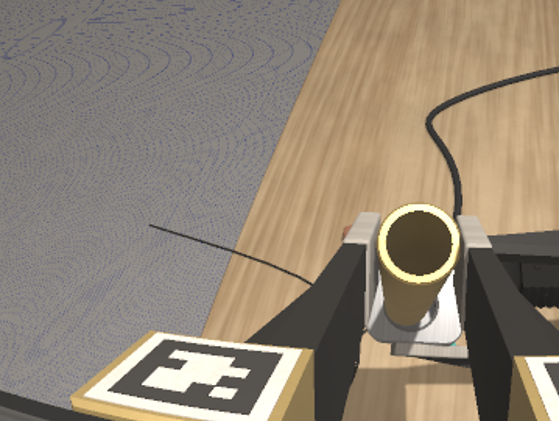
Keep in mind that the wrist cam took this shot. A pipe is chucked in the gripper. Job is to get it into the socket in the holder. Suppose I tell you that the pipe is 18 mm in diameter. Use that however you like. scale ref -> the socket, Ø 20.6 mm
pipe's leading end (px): (406, 304)
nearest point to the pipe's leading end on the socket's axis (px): (411, 304)
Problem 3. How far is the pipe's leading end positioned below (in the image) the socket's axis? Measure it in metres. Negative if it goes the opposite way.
0.0000
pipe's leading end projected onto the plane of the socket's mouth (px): (406, 304)
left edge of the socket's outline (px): (386, 304)
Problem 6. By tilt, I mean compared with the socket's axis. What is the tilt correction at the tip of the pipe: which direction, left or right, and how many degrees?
Right, 2°
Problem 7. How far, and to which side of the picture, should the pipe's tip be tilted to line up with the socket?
2° to the right
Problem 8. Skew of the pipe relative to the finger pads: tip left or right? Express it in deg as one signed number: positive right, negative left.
-2
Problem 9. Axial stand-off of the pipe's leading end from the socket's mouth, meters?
Unclear when looking along the axis: about 0.0000 to 0.0080 m. A look from the side would help.
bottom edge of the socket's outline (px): (410, 328)
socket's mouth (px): (411, 304)
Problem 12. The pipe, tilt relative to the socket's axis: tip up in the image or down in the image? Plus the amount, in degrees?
up, 1 degree
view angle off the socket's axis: 7 degrees
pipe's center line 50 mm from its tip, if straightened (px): (405, 286)
